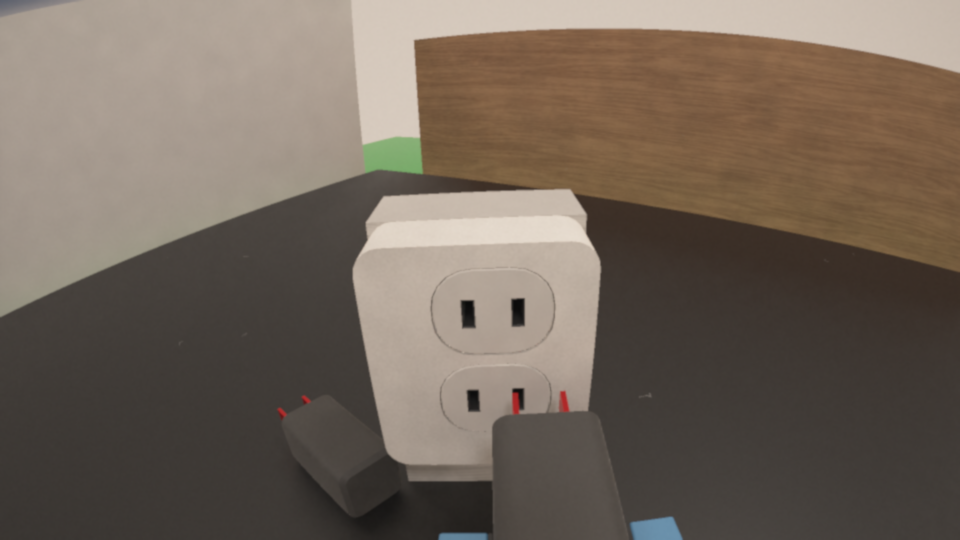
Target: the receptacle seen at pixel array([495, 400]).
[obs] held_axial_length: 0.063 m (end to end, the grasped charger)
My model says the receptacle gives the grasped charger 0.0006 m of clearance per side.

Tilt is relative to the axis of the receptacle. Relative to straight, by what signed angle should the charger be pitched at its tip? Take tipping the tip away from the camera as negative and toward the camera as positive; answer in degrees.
-2.5°
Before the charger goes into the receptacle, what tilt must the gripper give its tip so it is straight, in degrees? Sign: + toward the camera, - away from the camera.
-2.5°
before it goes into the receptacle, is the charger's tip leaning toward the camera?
yes
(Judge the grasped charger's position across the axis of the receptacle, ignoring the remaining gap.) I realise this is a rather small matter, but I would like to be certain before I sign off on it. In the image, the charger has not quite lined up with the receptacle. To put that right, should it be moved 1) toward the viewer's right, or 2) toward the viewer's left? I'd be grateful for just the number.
2
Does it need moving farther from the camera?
Yes.
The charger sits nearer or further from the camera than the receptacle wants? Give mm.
Nearer, 4.0 mm.
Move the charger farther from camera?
Yes
